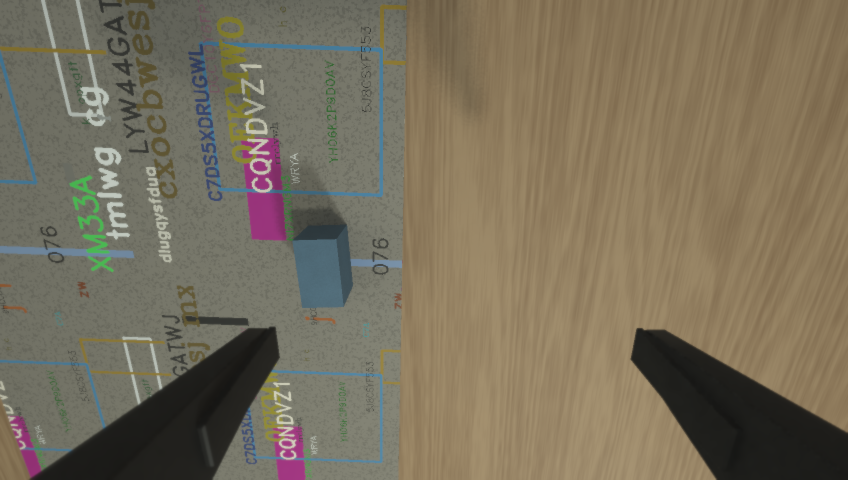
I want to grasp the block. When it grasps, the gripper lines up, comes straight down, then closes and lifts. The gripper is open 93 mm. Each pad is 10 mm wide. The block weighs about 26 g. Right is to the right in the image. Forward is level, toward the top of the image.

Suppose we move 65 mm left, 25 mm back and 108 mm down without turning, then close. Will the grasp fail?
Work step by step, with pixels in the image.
Open fingertips: (238, 270) and (407, 270)
Their height above the table: 34 mm
Way in: clear.
Between the pads: nothing. They close 4 mm short of it.
Answer: Yes.

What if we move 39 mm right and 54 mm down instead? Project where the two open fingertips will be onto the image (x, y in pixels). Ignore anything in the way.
(427, 265) and (665, 266)

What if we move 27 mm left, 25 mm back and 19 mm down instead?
(227, 373) and (507, 375)

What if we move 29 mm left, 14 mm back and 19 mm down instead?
(215, 345) and (504, 346)

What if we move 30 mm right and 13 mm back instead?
(393, 384) and (736, 386)

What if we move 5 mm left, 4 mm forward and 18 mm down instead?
(281, 297) and (586, 298)

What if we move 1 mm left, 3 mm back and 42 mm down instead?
(317, 285) and (571, 286)

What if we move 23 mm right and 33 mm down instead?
(380, 288) and (653, 289)

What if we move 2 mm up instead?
(275, 345) and (636, 347)
